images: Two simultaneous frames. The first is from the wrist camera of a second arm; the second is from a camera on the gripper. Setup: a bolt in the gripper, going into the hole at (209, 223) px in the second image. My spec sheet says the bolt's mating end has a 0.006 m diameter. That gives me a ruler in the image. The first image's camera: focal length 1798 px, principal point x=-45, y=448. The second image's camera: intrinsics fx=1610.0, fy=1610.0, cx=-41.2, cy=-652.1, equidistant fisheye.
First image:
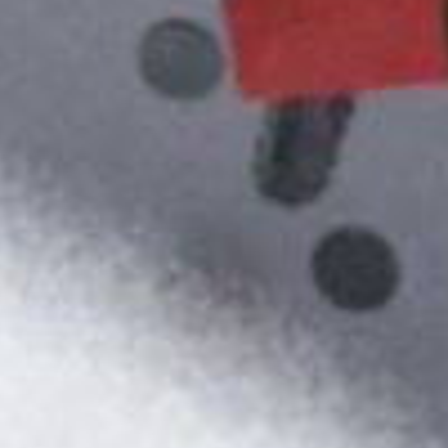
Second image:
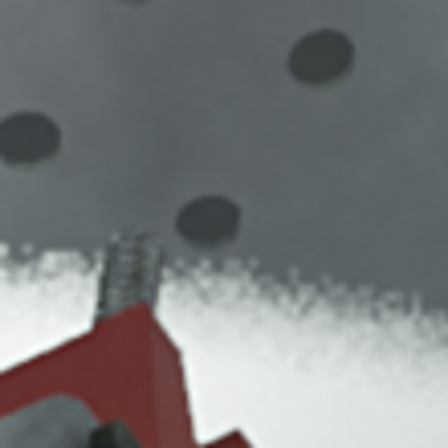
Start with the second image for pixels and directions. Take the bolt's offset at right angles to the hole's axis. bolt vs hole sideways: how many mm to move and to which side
7.8 mm, right
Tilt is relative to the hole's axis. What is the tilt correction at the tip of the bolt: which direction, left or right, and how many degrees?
Left, 9°
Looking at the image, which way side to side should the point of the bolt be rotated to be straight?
Left
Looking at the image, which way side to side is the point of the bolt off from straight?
Right
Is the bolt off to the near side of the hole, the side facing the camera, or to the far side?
near
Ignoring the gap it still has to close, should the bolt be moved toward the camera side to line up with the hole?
No
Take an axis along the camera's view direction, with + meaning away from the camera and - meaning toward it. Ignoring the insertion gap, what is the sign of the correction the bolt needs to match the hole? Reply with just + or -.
+
